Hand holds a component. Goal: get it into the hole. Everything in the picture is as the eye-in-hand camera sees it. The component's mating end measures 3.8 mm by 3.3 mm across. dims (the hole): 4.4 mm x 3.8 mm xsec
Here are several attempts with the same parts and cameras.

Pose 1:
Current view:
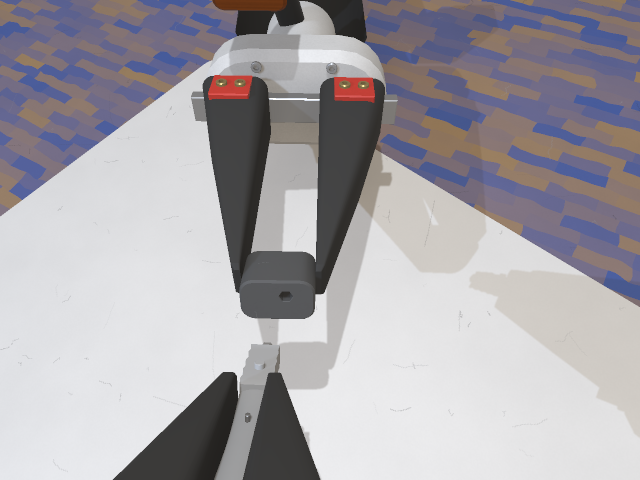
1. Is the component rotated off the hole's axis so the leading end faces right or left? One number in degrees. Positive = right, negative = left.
3

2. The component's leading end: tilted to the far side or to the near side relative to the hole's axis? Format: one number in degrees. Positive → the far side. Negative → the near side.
17

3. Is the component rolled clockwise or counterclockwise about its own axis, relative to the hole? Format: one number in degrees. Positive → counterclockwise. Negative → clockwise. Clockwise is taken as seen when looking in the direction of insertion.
-1
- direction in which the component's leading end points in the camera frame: [0.01, -0.27, 0.96]

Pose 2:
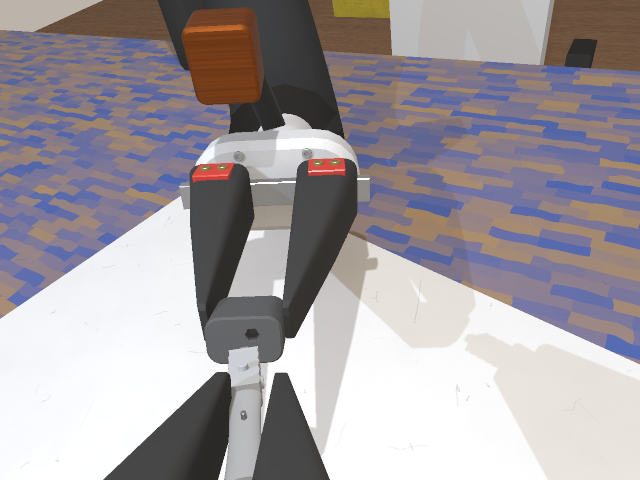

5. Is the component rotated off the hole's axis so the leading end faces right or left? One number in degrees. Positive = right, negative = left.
-8

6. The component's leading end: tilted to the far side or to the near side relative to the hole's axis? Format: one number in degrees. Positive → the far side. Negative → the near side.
6

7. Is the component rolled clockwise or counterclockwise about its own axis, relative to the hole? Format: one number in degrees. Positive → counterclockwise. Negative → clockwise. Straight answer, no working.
2
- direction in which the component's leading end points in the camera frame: [-0.15, -0.22, 0.96]

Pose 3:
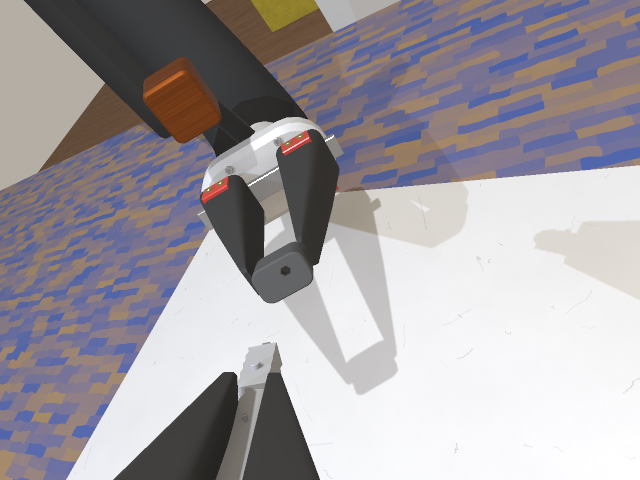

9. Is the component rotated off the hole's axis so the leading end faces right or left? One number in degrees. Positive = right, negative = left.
2

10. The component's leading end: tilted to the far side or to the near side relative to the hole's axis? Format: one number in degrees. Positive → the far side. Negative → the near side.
-1

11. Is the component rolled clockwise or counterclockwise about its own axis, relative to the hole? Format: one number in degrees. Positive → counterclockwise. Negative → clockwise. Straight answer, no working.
-17
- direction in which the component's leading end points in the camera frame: [0.01, -0.27, 0.96]

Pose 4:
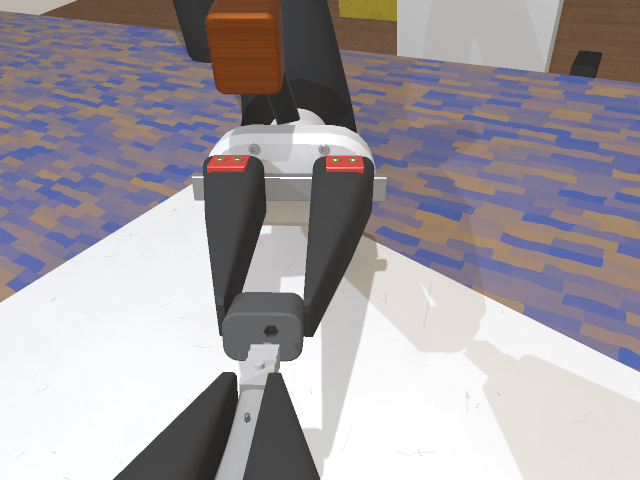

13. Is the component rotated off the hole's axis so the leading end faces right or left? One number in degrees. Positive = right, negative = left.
0

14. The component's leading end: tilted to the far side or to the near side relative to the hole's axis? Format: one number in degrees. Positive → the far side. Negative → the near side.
0

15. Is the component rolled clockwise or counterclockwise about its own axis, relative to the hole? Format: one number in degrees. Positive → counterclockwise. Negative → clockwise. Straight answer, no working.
0
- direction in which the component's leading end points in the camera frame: [0.01, -0.27, 0.96]

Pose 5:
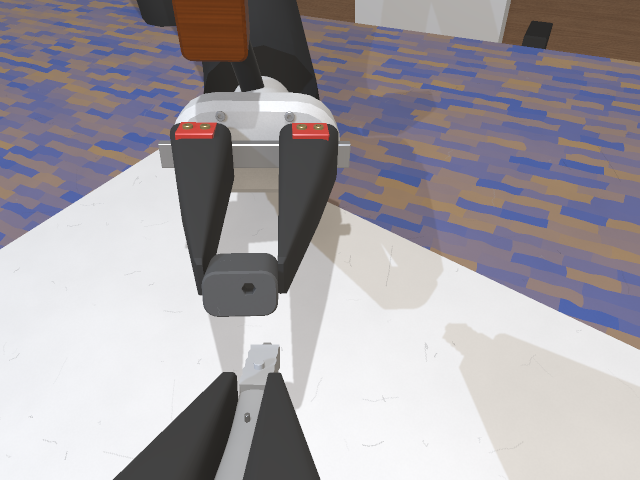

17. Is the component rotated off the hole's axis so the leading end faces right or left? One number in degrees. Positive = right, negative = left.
5

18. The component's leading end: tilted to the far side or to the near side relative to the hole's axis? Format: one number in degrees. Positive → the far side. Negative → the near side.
3

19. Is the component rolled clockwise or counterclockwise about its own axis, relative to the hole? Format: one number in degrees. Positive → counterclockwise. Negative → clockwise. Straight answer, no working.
0
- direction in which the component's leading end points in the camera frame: [0.01, -0.27, 0.96]

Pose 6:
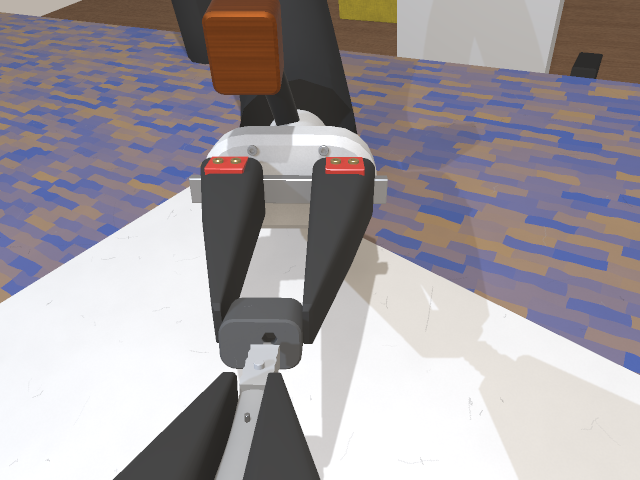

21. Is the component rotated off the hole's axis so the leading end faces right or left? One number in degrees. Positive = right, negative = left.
0

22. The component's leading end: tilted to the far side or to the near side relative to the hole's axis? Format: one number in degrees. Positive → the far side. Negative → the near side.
0

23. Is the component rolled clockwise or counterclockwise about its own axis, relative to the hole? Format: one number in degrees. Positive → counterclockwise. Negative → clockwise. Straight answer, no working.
0
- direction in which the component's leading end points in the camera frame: [0.01, -0.27, 0.96]

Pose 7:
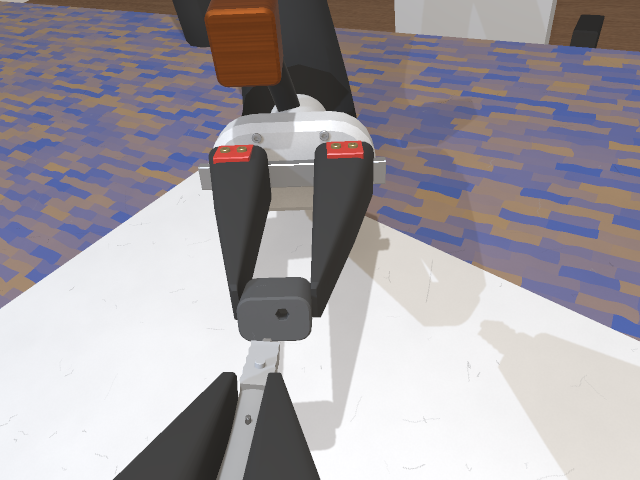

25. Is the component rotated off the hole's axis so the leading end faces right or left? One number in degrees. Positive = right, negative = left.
0

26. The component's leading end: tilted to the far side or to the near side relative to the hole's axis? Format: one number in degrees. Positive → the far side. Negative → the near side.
0

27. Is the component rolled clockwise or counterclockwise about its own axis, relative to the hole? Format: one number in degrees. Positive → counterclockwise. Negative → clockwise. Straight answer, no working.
-7
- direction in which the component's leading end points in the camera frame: [0.01, -0.32, 0.95]

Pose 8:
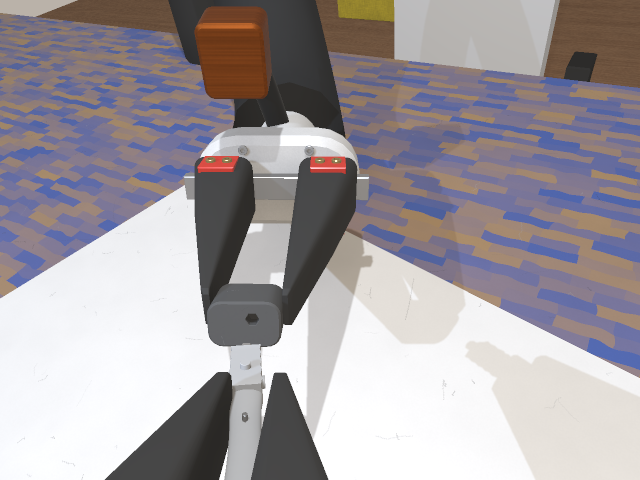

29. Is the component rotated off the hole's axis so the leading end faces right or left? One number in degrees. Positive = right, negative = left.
-8

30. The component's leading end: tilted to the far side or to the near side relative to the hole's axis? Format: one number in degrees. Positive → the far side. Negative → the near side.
3

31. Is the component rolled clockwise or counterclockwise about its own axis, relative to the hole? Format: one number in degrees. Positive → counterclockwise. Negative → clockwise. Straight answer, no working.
0
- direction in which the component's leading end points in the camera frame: [-0.14, -0.26, 0.95]
